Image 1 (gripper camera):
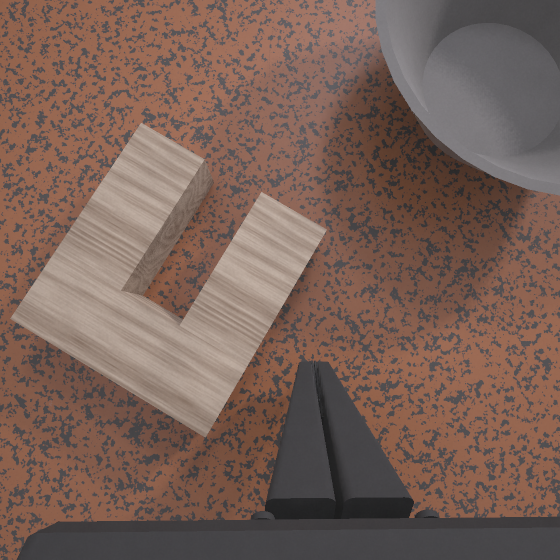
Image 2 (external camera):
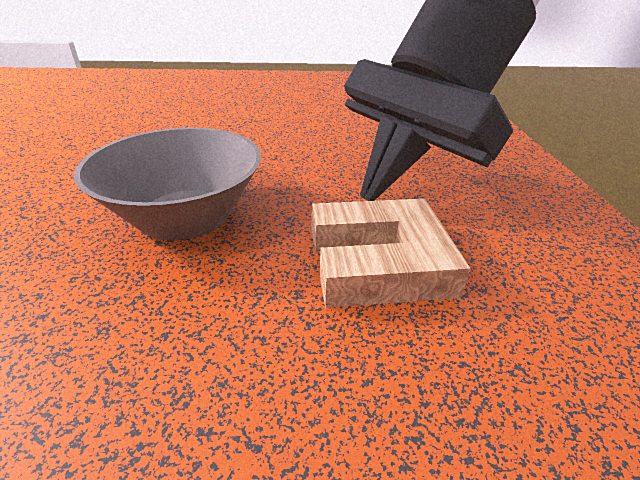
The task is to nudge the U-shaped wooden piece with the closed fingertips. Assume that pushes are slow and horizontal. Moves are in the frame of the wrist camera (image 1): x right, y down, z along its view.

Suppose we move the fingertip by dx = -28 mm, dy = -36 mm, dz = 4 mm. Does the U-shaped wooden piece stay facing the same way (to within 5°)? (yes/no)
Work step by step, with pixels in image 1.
The push goes from [313, 365] to [236, 267].
In image 1, it goes mostly up.
The center of mass is at [174, 285].
The push's line passes right of the center of mass.
Pushing up, right of the center of mass, turns it counterclockwise.
Answer: no
